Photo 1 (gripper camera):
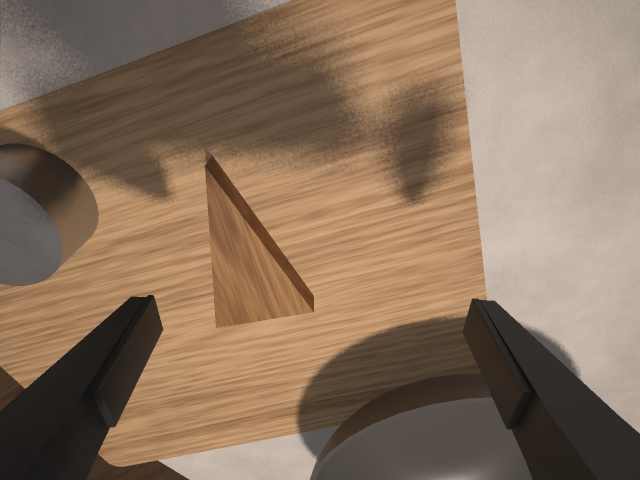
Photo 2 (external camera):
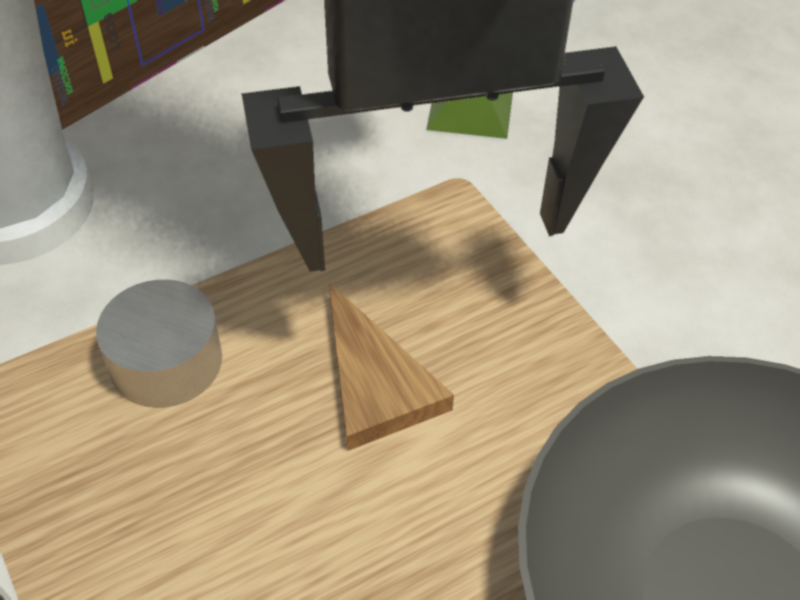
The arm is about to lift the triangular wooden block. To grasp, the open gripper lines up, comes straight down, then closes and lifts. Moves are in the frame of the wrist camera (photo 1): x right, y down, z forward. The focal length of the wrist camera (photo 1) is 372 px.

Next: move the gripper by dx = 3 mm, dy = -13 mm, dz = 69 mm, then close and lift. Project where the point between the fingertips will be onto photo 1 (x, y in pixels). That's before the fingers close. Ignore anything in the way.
[322, 263]

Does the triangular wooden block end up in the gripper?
No.

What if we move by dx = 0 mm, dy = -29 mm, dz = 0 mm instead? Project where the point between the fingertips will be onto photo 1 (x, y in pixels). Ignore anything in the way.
[313, 229]

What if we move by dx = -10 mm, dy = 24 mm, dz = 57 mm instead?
[296, 340]

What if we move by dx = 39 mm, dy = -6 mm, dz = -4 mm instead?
[431, 298]

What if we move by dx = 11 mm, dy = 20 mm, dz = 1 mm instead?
[344, 369]

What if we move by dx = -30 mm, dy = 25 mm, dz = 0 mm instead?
[225, 388]

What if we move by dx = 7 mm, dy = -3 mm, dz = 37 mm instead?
[331, 289]

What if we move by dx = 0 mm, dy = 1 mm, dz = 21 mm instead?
[314, 305]
